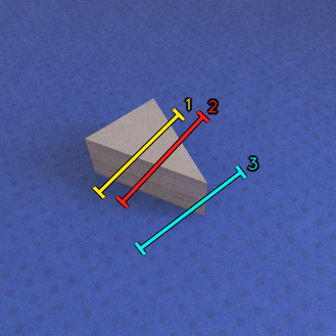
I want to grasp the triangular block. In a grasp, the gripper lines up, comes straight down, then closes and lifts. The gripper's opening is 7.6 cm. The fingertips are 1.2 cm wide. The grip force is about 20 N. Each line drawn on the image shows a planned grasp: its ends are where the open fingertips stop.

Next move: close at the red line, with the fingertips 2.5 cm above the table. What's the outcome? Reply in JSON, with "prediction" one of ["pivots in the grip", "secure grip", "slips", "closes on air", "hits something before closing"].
{"prediction": "secure grip"}
